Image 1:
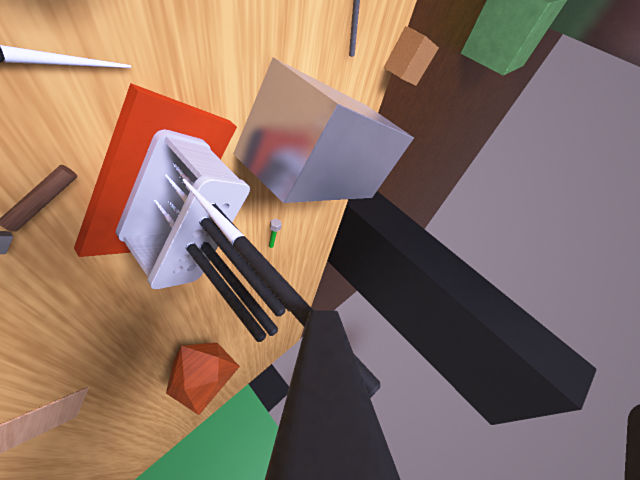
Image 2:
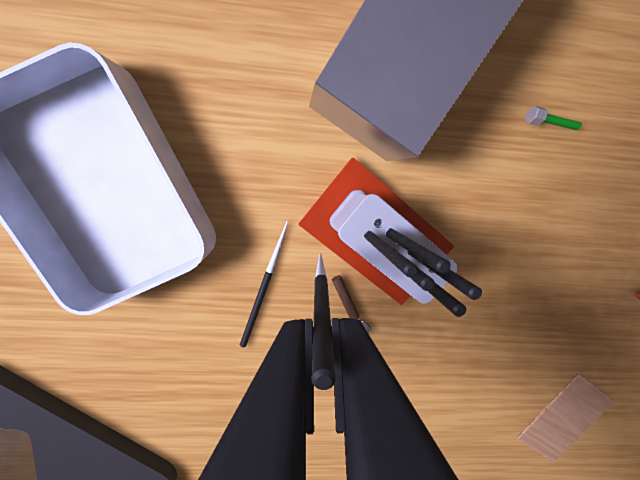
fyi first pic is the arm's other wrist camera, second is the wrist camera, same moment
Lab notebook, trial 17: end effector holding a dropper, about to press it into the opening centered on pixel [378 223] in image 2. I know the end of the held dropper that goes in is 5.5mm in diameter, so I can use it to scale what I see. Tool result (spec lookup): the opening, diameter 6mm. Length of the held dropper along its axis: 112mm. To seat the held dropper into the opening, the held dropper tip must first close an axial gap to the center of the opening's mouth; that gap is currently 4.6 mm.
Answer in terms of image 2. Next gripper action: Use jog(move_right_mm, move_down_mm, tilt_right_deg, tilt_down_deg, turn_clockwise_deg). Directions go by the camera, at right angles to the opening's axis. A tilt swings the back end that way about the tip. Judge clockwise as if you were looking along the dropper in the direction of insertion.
jog(36.3, -17.2, 5, 0, 0)
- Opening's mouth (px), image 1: (224, 207)
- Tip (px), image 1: (183, 179)
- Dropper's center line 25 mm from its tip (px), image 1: (213, 212)
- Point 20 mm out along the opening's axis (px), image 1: (245, 230)
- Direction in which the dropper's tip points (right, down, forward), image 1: [-0.67, -0.61, 0.43]
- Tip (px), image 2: (320, 253)
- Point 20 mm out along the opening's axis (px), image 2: (389, 229)
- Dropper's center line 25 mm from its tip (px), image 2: (320, 267)
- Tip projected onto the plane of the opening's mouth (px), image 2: (319, 251)
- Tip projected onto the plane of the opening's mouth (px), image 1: (178, 173)
